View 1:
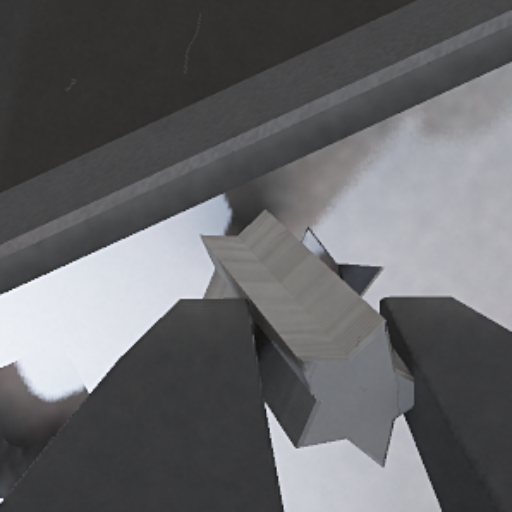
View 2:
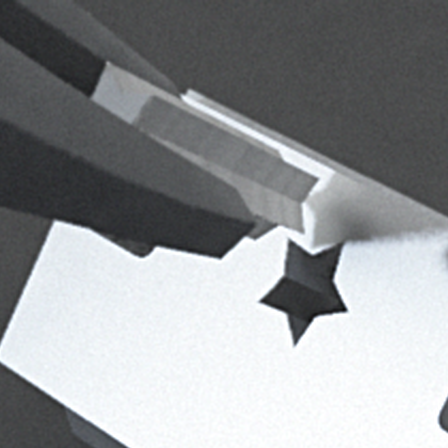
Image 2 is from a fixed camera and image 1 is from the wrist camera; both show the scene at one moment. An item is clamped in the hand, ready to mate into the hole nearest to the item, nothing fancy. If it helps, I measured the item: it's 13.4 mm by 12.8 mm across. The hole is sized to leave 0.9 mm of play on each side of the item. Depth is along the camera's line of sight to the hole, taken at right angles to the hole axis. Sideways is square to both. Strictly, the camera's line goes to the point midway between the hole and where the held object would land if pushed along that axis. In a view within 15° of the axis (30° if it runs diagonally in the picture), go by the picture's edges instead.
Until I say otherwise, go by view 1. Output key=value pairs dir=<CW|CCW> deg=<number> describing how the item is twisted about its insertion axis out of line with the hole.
dir=CW deg=25
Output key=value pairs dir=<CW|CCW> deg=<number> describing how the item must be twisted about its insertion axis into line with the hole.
dir=CCW deg=25
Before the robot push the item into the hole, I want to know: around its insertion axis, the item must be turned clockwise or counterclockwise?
Counterclockwise
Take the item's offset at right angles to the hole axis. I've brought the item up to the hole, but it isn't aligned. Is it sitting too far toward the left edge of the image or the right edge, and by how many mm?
The left edge, 6.9 mm
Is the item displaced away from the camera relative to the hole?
No
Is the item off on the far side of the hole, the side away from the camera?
No
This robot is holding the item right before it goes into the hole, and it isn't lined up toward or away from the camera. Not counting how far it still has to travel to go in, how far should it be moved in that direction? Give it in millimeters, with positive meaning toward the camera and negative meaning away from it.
-8.9 mm
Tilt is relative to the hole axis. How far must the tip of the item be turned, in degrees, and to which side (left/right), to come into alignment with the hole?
10 degrees, right
